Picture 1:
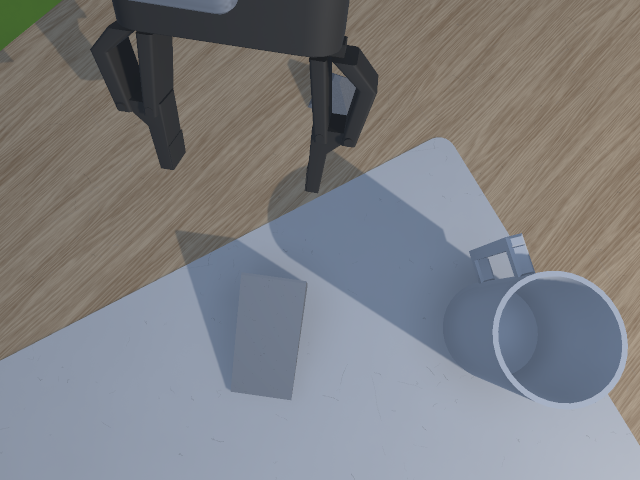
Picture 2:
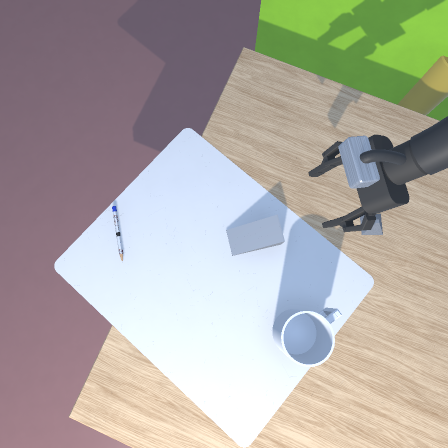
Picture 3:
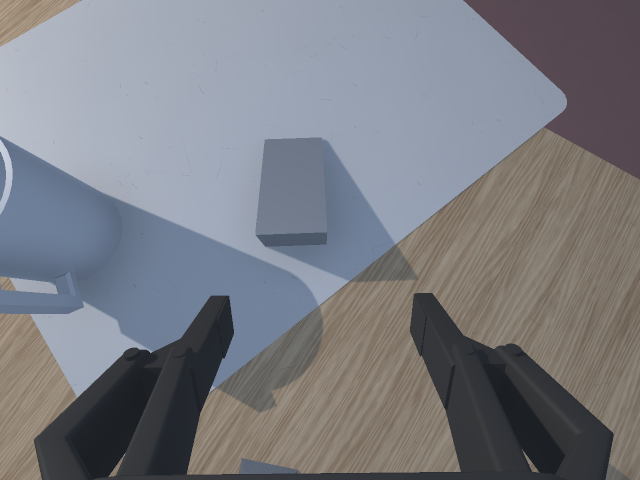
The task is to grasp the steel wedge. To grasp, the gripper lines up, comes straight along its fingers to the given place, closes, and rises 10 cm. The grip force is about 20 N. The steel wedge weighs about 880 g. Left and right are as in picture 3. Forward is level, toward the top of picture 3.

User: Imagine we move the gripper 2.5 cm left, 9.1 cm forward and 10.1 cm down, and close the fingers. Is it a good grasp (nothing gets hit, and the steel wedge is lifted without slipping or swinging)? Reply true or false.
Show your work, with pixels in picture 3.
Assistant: Open fingertips: [241, 198] and [340, 196]
Their height above the table: 1.8 cm
Way in: clear.
The fingers overlap it by 3.2 cm from their tips.
Width at the pads: 5.0 cm
Once gripped, the pads press on it head-on.
Weight: about 880 g
Center of mass: [293, 200]
The pads can hold that.
Answer: true

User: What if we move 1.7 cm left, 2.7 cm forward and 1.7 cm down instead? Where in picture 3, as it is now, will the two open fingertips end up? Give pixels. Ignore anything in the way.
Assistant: [211, 259] and [366, 257]

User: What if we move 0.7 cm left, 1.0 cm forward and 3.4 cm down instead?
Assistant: [237, 296] and [382, 294]

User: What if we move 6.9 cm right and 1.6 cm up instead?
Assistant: [397, 314] and [600, 312]

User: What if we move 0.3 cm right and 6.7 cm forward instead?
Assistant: [245, 172] and [408, 170]
